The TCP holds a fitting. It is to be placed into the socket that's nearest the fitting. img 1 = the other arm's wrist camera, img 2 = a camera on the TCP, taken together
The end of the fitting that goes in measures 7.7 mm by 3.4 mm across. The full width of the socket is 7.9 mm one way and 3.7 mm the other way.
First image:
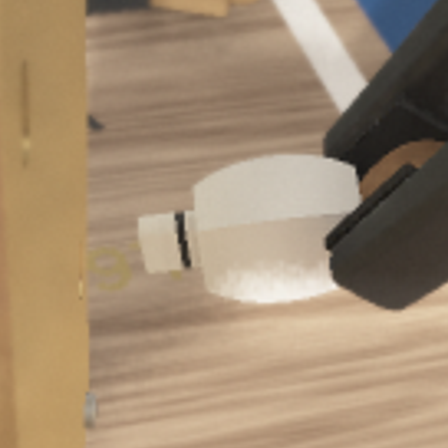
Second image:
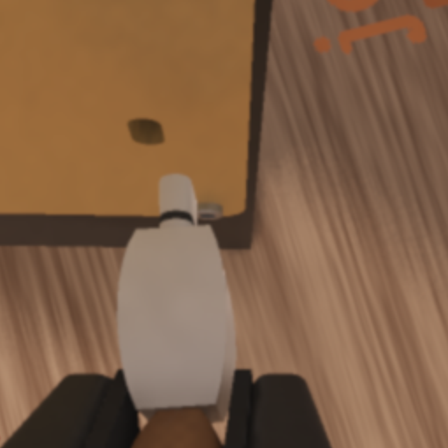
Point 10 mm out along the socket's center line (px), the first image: (169, 274)
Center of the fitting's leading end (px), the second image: (178, 190)
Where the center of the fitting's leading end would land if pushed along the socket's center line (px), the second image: (179, 130)
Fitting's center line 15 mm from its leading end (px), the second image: (180, 321)
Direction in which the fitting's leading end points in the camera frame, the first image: [-0.99, 0.12, 0.06]

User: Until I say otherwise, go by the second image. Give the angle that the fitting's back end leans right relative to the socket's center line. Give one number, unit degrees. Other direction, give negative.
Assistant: +2

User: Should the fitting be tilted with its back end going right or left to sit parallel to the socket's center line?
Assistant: Left
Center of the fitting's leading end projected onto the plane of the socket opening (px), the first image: (82, 242)
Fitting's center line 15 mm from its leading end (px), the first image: (274, 229)
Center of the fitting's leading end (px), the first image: (142, 245)

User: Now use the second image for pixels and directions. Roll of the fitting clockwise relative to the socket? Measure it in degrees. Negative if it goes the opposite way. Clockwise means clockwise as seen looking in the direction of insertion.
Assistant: -4

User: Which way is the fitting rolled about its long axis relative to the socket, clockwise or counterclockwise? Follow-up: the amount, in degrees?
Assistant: 4° counterclockwise

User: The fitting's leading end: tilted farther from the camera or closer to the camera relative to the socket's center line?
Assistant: Farther

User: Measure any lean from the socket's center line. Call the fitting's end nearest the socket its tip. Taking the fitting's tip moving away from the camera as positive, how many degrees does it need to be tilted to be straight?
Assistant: -10°

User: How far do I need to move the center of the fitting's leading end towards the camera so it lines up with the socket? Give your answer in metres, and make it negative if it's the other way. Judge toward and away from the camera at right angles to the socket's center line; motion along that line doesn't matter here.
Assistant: -0.001

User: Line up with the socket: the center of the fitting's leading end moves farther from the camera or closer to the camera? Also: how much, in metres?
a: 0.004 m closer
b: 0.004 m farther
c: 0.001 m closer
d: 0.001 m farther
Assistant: d

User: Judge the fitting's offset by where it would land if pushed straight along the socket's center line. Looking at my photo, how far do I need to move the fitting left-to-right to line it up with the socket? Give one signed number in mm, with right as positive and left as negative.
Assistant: -4 mm
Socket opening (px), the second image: (146, 132)
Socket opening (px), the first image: (79, 270)

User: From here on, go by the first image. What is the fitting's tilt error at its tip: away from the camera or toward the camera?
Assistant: The tip is off by 4° away from the camera.

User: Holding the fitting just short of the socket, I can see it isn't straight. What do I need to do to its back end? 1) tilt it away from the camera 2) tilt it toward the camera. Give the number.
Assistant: 1
